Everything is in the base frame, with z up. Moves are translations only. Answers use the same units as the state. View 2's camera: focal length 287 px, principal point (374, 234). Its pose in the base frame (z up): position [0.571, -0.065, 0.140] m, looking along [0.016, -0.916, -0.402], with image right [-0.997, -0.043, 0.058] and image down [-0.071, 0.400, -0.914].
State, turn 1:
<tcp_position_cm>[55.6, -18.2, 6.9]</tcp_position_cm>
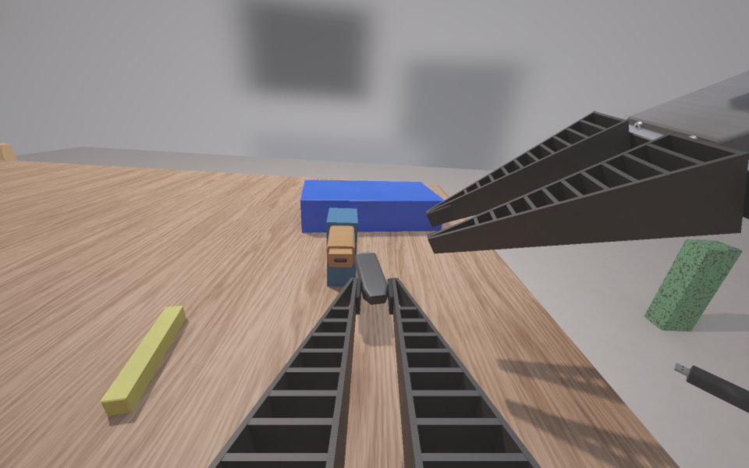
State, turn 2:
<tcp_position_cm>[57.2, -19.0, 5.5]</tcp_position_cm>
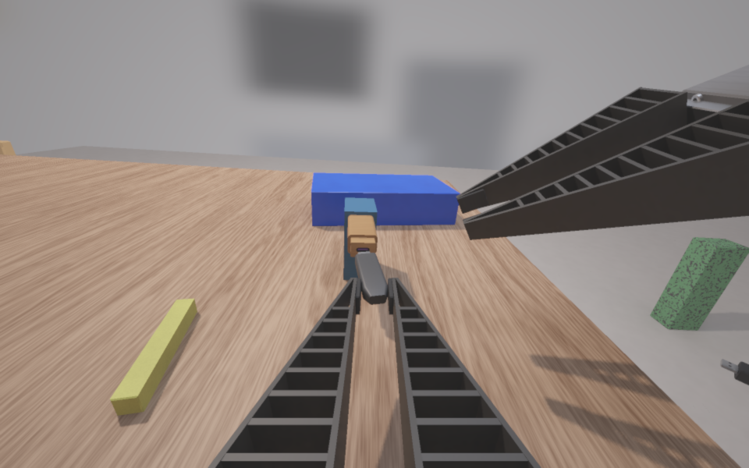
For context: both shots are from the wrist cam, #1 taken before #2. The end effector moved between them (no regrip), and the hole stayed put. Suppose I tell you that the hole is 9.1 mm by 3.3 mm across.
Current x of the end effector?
57.2 cm

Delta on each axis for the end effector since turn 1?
[1.6, -0.8, -1.4]

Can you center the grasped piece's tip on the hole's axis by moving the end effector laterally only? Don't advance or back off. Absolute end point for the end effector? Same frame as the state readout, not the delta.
[57.2, -19.0, 5.3]
